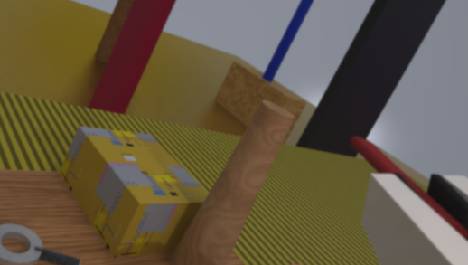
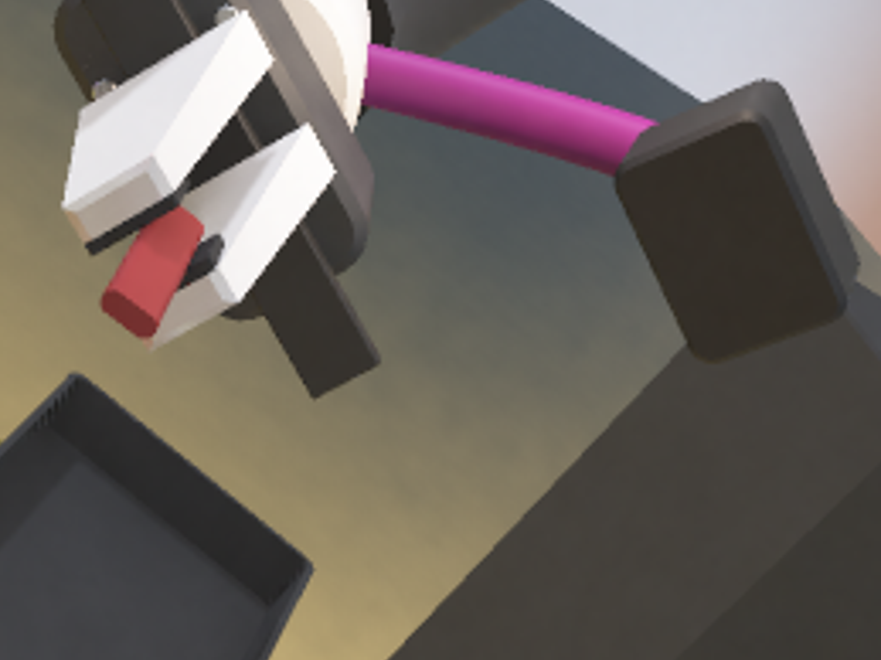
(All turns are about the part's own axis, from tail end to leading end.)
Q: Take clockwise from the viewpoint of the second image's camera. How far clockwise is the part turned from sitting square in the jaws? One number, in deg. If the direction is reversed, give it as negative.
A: -23

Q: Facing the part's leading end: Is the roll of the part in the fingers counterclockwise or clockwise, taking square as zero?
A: counterclockwise

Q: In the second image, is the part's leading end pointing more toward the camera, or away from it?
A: toward

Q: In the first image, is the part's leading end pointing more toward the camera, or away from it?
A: away
